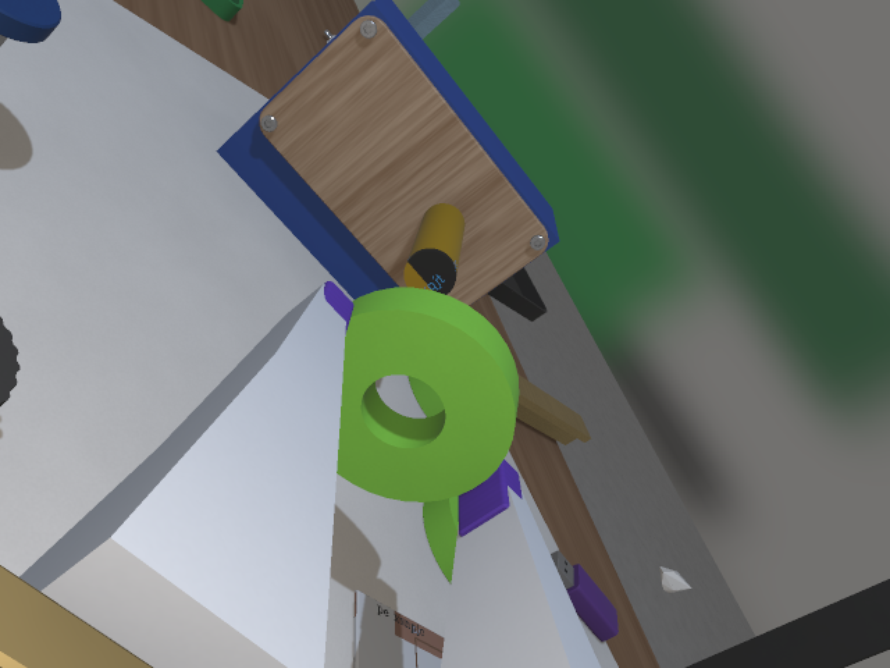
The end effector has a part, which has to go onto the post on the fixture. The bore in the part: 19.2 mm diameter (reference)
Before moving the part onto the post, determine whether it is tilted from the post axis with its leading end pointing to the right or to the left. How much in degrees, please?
right, 5 degrees
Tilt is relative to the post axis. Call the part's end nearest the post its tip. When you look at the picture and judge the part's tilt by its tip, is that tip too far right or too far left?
The tip is too far right.
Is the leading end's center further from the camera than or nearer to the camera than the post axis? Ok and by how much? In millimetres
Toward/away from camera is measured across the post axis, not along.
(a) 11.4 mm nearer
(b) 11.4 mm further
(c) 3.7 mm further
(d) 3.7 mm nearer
d
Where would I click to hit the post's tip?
[429, 275]
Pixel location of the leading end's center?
[414, 384]
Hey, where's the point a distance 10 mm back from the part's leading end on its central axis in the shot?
[405, 406]
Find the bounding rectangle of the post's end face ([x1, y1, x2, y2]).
[403, 250, 456, 300]
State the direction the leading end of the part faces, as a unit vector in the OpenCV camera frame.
[0.16, -0.44, 0.89]
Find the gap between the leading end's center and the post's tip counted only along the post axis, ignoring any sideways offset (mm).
77.4 mm
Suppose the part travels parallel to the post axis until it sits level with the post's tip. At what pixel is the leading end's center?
[440, 268]
